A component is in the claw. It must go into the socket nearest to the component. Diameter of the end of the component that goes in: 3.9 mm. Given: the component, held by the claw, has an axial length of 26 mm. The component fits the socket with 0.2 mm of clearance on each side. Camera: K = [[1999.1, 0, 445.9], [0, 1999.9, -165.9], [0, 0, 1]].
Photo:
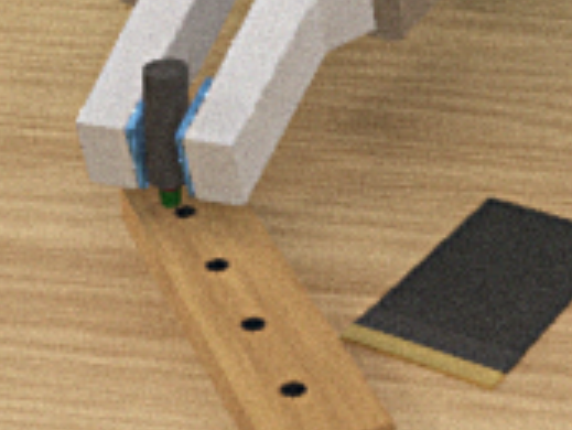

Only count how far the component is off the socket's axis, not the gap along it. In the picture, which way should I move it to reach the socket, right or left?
right

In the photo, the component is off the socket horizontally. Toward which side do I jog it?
The right side
